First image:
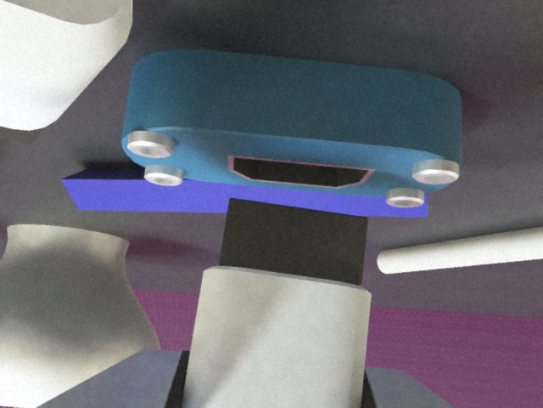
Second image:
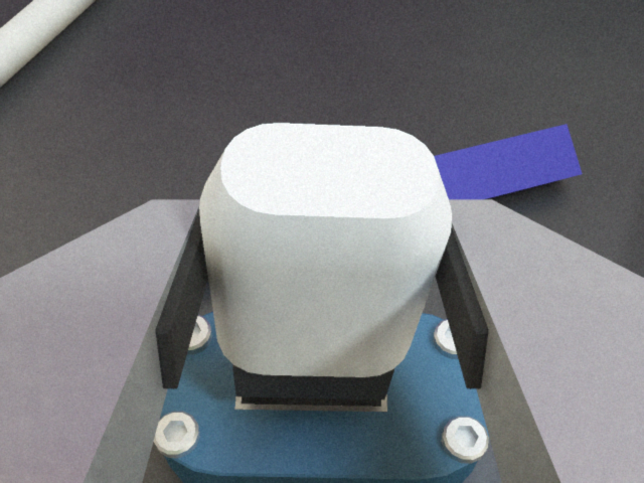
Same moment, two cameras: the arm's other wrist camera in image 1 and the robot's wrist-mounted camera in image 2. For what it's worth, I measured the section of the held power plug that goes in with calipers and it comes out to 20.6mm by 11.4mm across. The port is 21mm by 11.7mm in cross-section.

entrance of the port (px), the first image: (297, 173)
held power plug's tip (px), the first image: (295, 215)
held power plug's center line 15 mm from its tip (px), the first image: (283, 312)
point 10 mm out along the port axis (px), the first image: (293, 234)
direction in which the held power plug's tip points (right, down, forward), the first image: [0.14, -0.96, 0.25]
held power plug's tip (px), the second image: (311, 361)
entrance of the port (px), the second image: (312, 369)
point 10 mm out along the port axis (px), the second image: (311, 338)
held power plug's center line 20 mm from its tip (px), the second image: (318, 290)
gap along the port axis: 7 mm
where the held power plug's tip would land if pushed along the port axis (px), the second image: (311, 383)
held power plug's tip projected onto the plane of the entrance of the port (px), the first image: (299, 169)
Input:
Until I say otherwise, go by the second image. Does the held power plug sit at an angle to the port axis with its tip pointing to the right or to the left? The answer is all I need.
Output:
left
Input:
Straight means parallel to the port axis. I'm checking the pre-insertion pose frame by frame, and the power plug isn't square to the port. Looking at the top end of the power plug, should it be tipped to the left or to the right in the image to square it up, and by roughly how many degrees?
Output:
To the left, about 3°
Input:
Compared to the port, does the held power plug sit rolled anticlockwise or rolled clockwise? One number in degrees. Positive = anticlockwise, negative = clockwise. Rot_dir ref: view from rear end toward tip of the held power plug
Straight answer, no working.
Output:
1
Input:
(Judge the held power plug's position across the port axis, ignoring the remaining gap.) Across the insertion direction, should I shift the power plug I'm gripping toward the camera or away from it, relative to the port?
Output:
I should shift it away from the camera.
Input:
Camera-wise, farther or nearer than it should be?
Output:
Nearer
